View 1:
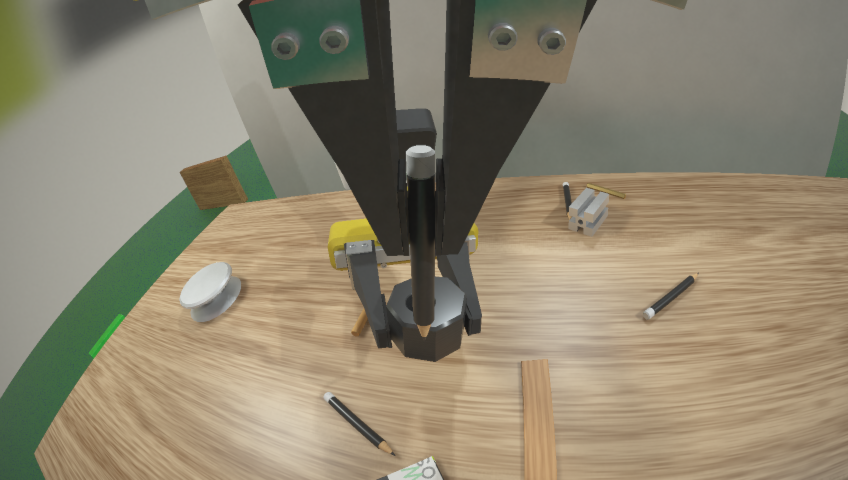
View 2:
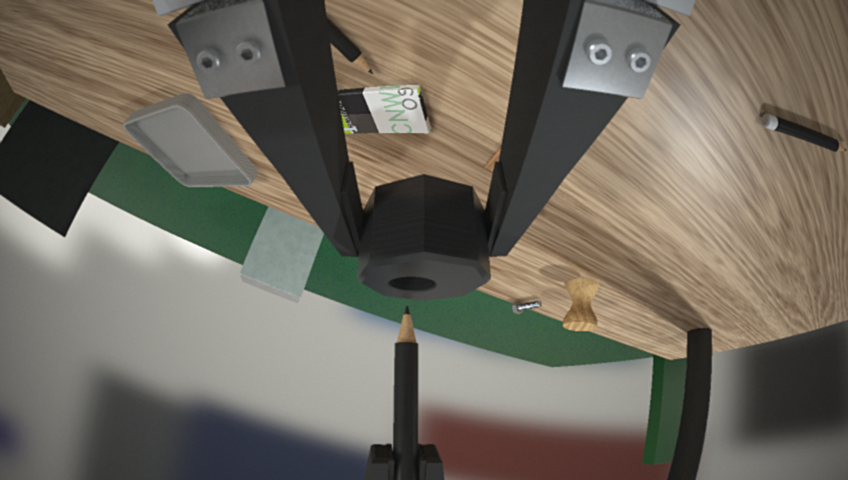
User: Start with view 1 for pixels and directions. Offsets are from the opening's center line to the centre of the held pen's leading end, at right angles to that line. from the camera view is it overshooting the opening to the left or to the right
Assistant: to the right
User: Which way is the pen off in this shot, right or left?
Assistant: It's off to the right.
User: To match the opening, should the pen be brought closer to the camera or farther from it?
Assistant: Farther
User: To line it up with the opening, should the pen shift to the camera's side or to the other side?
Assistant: the other side
